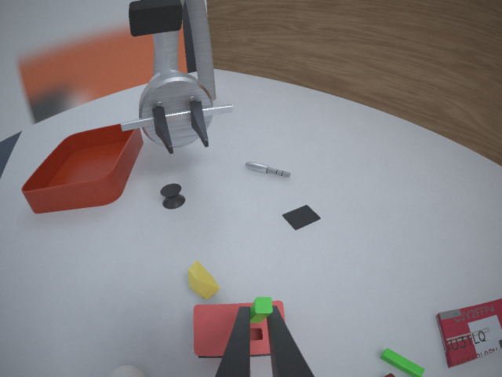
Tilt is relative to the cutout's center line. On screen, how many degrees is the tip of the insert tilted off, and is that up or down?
3°, down

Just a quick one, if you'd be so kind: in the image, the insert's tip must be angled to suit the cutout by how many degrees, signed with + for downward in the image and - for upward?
-3°

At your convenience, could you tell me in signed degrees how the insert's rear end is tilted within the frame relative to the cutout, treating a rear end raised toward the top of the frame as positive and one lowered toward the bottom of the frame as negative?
+3°

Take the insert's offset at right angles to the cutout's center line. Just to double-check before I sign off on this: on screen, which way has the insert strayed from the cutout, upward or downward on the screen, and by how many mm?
Upward, 9.7 mm

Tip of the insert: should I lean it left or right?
Right.

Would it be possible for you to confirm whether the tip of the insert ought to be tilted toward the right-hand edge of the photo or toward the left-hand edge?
It ought to be tilted toward the right-hand edge.

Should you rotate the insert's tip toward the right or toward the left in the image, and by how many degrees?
Toward the right, 5°
